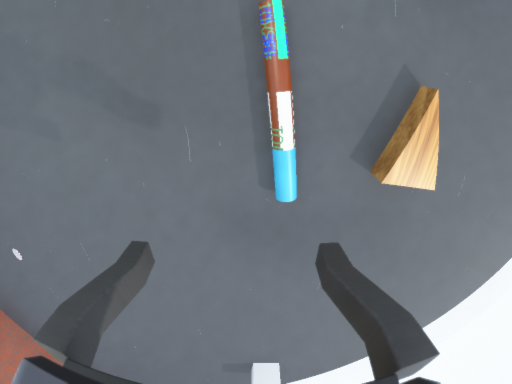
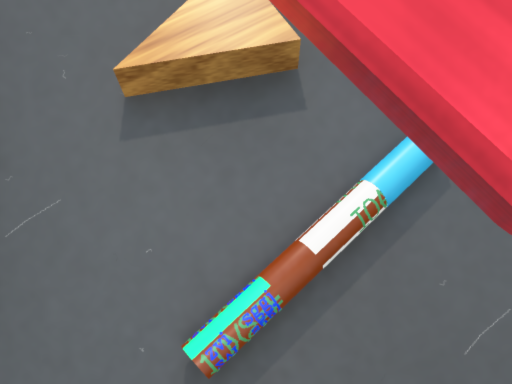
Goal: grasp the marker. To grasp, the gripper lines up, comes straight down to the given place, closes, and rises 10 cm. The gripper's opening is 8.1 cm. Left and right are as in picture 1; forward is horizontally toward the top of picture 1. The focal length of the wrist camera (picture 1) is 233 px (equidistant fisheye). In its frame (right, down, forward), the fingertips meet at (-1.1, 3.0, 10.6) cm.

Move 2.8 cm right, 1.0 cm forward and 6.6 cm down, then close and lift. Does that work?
No.

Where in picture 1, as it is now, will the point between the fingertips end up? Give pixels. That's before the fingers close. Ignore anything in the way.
(279, 177)

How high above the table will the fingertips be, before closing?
1.9 cm

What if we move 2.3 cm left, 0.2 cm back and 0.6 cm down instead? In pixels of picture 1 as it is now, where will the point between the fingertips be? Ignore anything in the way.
(188, 249)

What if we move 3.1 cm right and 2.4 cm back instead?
(292, 286)

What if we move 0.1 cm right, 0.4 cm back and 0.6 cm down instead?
(234, 252)

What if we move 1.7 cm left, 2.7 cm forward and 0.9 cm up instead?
(181, 219)
